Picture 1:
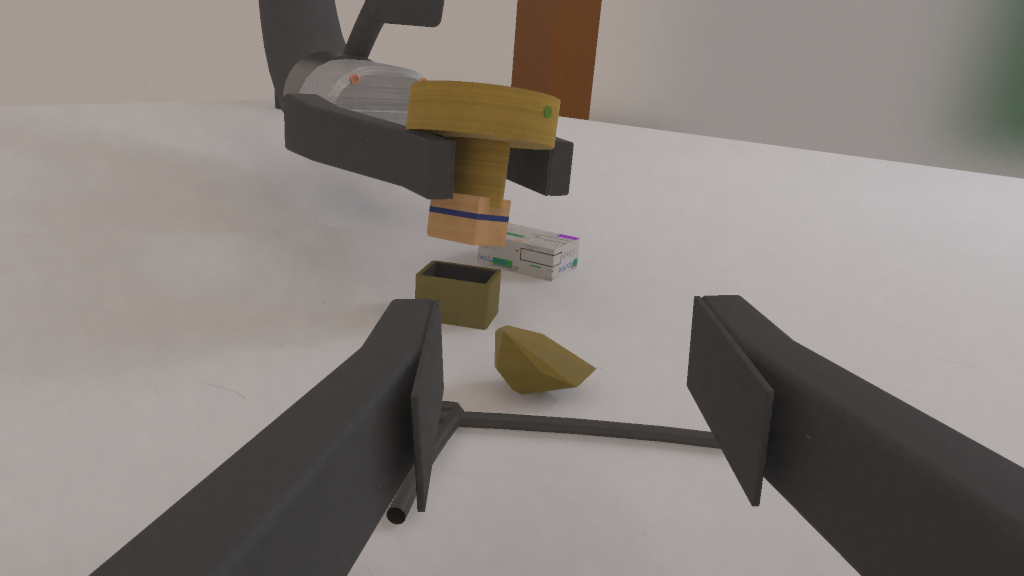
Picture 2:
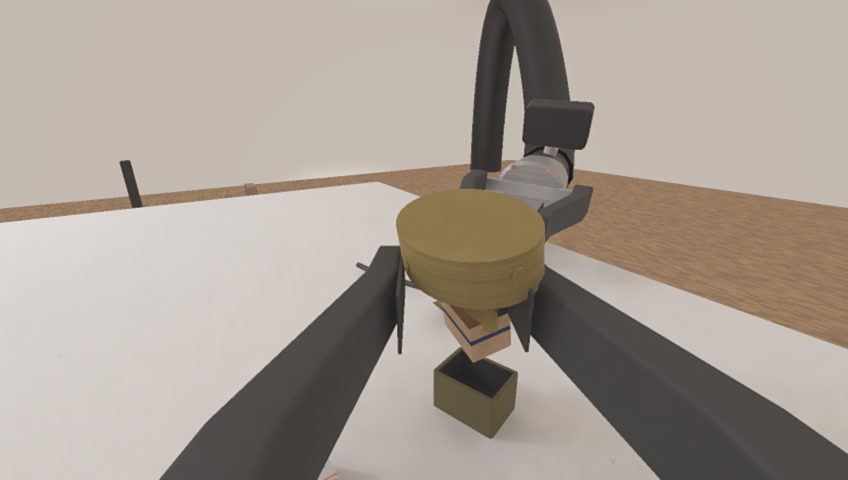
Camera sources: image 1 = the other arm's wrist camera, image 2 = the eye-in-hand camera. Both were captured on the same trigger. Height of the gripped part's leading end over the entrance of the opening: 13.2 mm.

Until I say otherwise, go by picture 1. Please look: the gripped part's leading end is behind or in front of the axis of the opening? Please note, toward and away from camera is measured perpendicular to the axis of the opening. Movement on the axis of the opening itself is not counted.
In front
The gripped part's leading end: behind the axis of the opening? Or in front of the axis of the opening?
In front
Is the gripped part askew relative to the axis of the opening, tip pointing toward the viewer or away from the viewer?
Toward
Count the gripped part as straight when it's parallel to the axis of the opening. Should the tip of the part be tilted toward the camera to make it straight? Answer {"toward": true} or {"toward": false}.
{"toward": false}
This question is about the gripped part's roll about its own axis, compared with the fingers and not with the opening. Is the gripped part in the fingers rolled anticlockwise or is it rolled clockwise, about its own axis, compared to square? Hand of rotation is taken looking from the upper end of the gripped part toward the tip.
Anticlockwise
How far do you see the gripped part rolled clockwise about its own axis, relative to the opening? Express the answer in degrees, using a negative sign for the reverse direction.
29
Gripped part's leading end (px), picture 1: (465, 241)
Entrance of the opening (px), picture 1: (459, 272)
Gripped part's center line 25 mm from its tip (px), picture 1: (474, 171)
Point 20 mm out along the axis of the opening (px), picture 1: (462, 219)
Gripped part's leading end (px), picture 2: (476, 336)
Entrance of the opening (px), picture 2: (475, 371)
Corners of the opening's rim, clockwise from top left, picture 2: (439, 370), (461, 350), (512, 373), (491, 397)
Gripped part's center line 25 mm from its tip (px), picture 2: (471, 284)
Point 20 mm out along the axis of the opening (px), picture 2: (477, 328)
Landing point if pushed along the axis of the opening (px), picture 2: (475, 363)
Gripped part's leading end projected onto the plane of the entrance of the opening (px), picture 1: (463, 276)
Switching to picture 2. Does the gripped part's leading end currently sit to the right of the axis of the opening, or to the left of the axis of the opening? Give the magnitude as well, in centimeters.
0.03 cm left
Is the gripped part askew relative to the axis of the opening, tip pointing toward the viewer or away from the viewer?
Away
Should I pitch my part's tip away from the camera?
No.
